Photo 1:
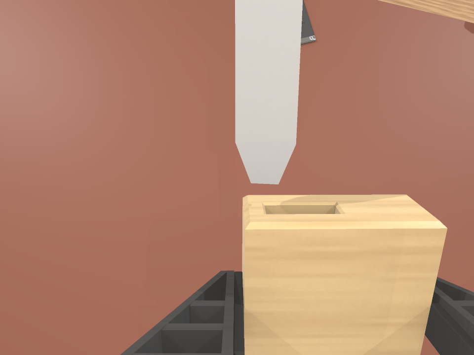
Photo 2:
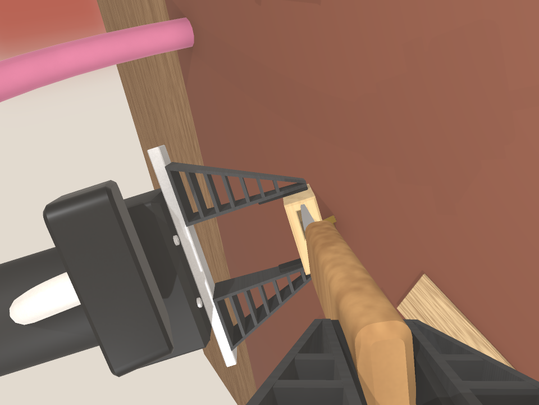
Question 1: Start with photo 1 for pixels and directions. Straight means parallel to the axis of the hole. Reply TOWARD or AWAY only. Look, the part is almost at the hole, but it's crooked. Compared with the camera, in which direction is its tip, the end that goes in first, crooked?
TOWARD
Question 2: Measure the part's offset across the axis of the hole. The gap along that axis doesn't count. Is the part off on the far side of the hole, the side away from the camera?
No
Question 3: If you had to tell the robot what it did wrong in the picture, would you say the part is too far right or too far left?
I'd say it's too far left.
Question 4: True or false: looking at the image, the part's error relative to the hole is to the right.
False
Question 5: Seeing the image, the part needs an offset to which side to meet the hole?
The right
